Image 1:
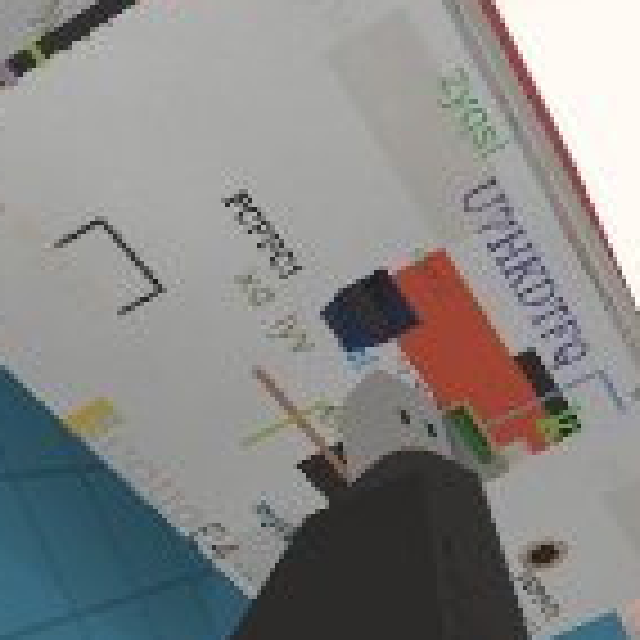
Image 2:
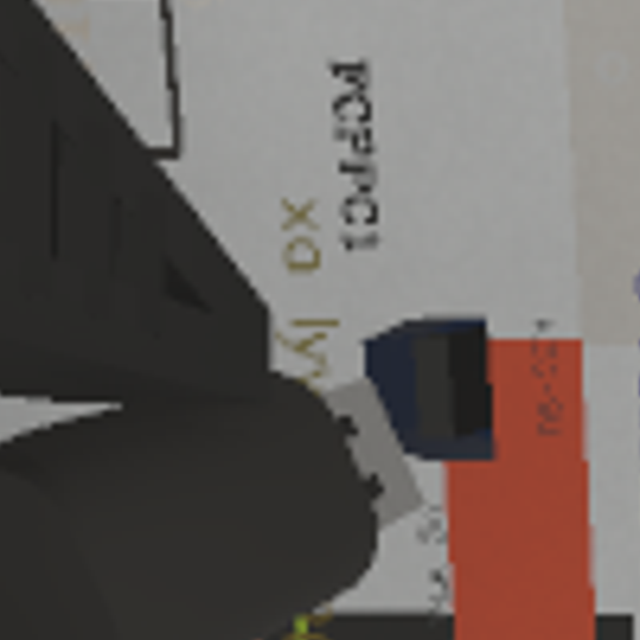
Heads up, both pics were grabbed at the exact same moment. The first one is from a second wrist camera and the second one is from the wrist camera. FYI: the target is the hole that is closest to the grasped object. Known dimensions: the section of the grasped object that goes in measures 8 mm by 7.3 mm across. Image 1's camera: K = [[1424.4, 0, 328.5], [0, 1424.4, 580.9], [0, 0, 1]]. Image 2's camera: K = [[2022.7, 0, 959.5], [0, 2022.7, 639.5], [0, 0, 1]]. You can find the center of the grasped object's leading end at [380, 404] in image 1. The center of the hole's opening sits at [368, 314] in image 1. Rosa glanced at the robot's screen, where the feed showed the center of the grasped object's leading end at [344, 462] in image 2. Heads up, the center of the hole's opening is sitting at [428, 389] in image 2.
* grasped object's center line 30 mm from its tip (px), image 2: [74, 573]
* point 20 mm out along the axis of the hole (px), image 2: [289, 421]
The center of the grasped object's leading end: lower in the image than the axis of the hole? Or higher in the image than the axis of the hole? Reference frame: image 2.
lower
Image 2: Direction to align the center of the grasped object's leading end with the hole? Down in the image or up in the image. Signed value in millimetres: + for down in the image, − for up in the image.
-3
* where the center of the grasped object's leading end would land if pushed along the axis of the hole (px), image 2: [401, 446]
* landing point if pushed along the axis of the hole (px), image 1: [366, 345]
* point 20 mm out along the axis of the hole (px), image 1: [403, 458]
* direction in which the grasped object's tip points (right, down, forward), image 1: [-0.17, -0.79, 0.59]
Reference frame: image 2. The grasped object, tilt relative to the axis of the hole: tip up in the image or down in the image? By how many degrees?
up, 2.6 degrees
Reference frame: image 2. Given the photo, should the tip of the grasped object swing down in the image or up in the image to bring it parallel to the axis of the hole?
down
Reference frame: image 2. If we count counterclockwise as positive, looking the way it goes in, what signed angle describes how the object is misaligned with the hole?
20.3°
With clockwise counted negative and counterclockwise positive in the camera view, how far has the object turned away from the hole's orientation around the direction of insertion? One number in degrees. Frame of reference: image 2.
+20.3°
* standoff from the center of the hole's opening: 9 mm
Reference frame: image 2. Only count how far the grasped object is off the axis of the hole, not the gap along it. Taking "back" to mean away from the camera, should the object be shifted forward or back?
forward
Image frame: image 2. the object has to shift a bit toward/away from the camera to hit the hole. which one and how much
toward, 3 mm
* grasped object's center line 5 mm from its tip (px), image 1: [390, 441]
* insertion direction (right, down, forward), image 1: [-0.14, -0.77, 0.62]
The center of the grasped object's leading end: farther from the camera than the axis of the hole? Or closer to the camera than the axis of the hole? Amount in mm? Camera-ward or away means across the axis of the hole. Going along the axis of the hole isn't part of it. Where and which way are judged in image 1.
farther, 4 mm
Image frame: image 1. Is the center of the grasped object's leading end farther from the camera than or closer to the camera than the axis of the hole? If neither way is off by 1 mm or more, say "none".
farther
